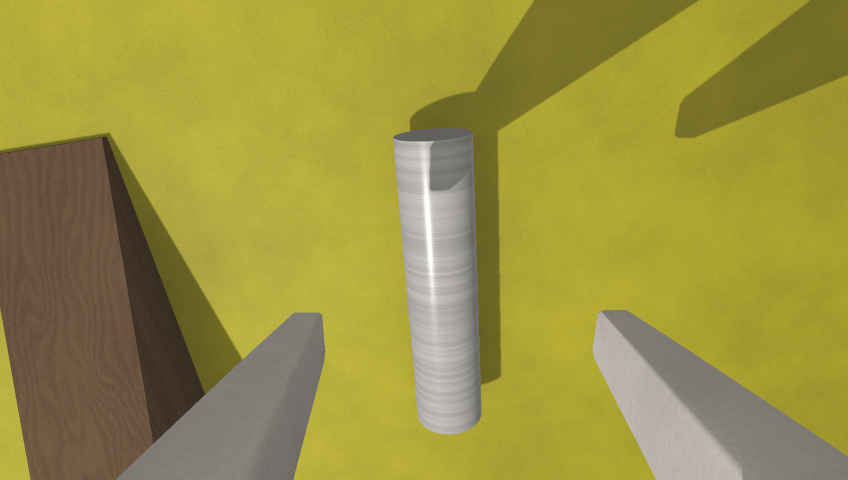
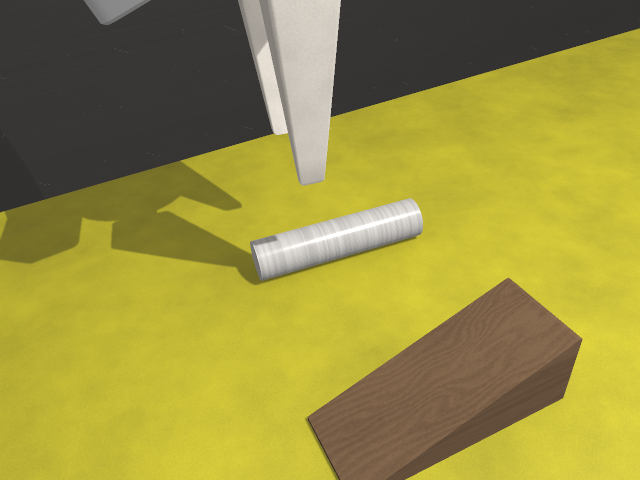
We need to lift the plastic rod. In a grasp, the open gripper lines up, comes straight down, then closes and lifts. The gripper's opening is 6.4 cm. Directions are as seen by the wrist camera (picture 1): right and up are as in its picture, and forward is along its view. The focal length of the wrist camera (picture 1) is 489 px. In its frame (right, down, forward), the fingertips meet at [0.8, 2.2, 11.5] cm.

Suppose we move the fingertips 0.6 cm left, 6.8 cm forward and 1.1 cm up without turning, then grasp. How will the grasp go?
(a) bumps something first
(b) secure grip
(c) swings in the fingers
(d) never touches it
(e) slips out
b

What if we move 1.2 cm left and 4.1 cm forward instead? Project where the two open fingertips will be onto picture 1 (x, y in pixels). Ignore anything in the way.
[313, 309] and [513, 307]

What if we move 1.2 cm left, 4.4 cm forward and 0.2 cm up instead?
[314, 301] and [511, 300]

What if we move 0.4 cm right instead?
[340, 333] and [611, 331]

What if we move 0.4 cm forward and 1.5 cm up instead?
[327, 268] and [589, 266]
